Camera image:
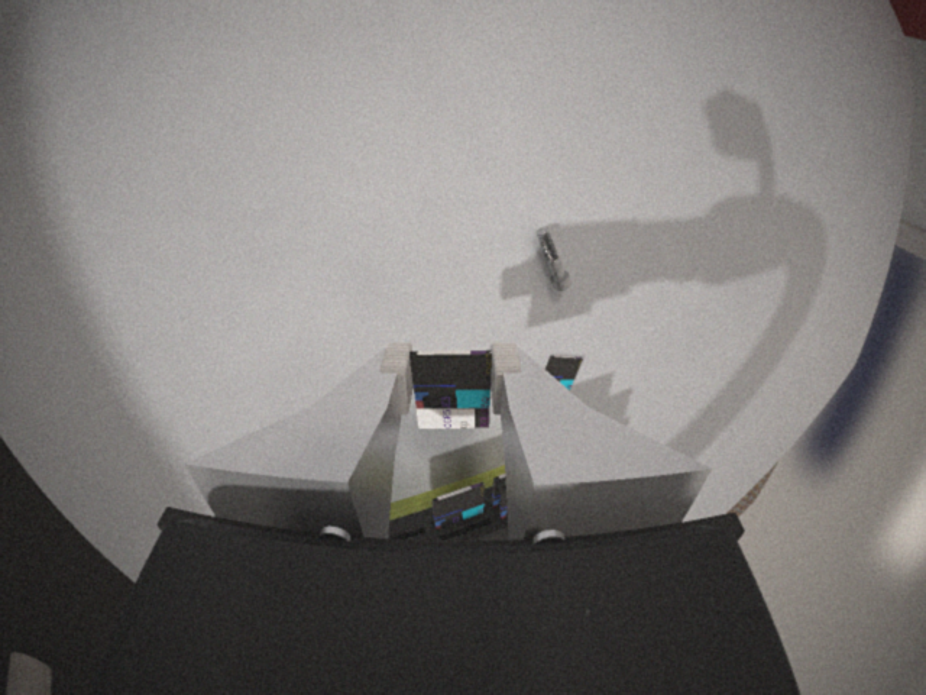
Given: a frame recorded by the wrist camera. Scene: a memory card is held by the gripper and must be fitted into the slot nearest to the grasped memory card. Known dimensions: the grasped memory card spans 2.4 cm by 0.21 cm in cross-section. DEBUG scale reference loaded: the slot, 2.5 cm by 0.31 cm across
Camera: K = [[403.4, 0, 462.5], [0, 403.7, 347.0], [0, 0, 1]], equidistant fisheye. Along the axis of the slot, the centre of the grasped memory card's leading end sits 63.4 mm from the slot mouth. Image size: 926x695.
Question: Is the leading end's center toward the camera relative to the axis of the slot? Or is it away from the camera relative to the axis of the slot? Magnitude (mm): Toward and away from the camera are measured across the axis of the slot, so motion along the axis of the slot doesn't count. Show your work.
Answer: Leading end at (454, 426), slot at (465, 529)
Gap along the axis ≈ 63.4 mm
Pushed straight in, it lands at (456, 530)
Its miss has a component of 1.1 px toward the camera
Scale that way ≈ 1.79 px/mm
Offset = 1.1 / 1.79 = 0.6 mm
Final answer: 0.6 mm toward
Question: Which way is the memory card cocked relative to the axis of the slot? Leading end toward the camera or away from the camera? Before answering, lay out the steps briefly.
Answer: If it were straight, the memory card would be seen about 49° from end-on
It's seen about 42° from end-on
Its back end leans 49 - 42 = 7° toward the camera, so its leading end points away from the camera
Final answer: Away
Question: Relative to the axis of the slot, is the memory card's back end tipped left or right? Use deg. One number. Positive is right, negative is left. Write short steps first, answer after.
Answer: Leading end at (454, 426)
30 mm back along its center line: (450, 357)
If it were straight, that would be at (452, 350)
The difference has a component of 1.9 px left
At about 3.37 px/mm, that's 1.9 / 3.37 = 0.6 mm
Its back end leans asin(0.6 / 30) = 1° that way, so its leading end points right
Final answer: -1
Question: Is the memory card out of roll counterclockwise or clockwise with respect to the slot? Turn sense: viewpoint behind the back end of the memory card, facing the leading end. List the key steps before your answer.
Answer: Across its leading end, its midline runs from (419, 426) to (489, 425)
Matched to the slot, that would run from (421, 437) to (485, 415)
So it's rolled about 25° clockwise
Final answer: Clockwise
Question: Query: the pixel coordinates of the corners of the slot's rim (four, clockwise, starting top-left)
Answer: (438, 536), (488, 517), (492, 522), (441, 541)
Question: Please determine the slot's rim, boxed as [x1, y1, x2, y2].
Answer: [438, 517, 492, 541]
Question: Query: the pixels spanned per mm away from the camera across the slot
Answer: 1.8
